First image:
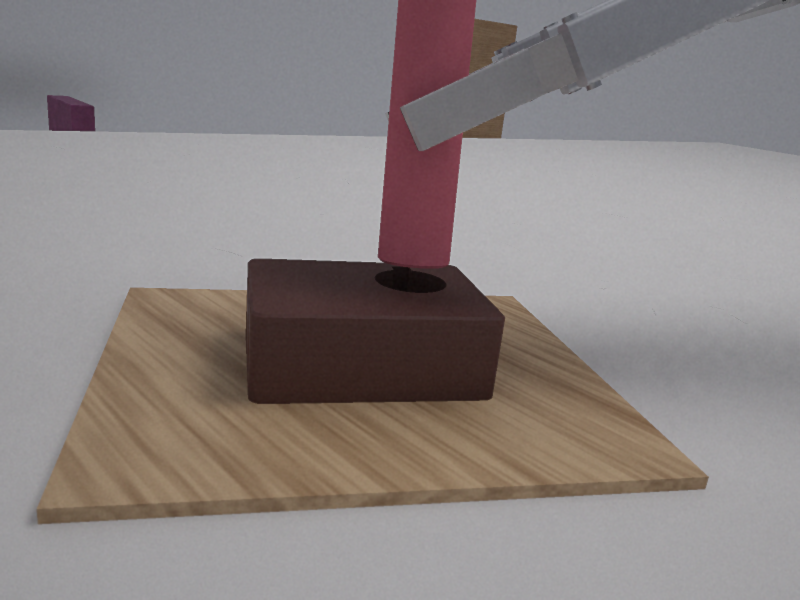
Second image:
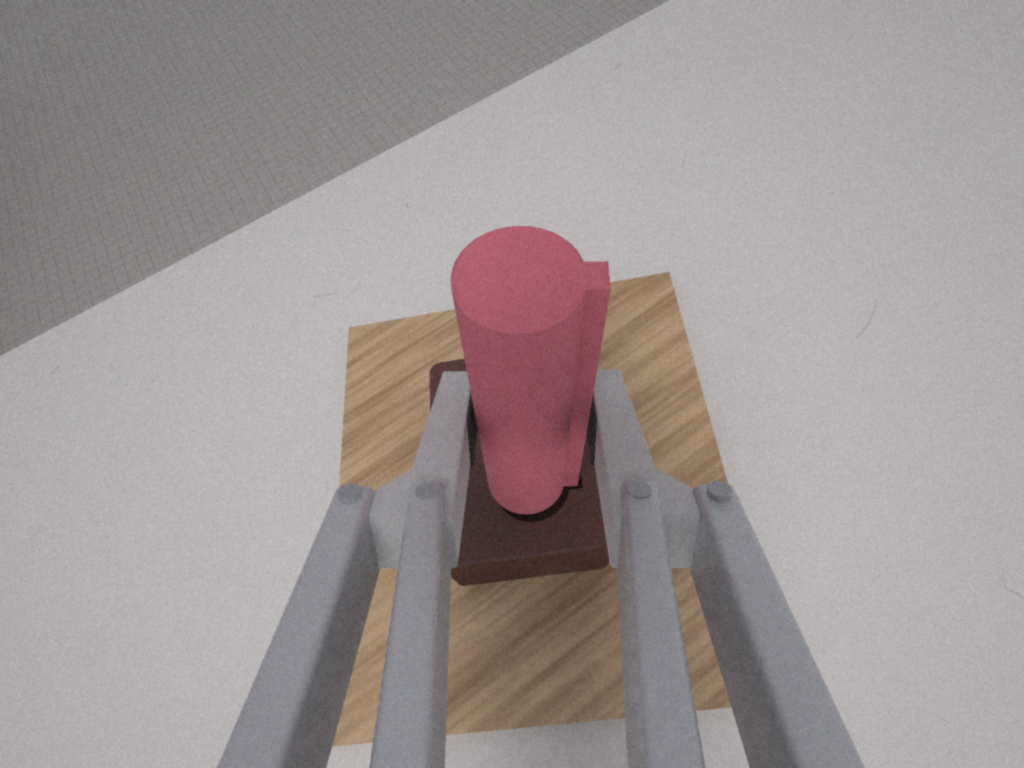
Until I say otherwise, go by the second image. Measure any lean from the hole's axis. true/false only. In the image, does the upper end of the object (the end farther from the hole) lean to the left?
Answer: false
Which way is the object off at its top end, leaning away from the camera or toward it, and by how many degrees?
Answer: Toward the camera, 2.8°
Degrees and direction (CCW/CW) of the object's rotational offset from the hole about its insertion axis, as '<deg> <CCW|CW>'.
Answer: 5.2 CW
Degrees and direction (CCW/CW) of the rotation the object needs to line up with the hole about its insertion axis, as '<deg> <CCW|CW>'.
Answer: 5.2 CCW
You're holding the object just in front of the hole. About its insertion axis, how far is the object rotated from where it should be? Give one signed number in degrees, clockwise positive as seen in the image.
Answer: +5.2°
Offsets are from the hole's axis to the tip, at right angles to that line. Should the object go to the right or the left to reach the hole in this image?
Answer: The right
